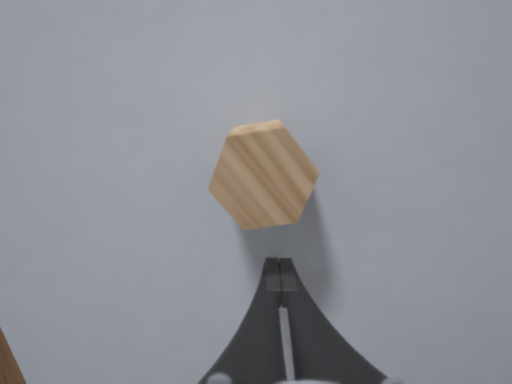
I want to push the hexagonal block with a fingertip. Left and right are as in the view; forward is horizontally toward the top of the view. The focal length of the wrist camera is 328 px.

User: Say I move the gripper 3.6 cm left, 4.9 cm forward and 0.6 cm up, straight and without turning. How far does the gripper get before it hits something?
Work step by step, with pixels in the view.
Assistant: Path of the gripper's tip: (278, 265) to (193, 166)
Height above the table: 0.6 cm to 1.2 cm
After 3.4 cm, a finger hits the hexagonal block at (243, 228).
Answer: About 3.4 cm

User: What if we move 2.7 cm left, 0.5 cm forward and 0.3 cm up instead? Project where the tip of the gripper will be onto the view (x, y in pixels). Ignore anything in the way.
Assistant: (219, 258)

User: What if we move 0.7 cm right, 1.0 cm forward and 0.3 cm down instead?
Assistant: (292, 244)

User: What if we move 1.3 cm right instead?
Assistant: (306, 265)

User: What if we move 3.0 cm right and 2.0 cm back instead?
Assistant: (338, 302)
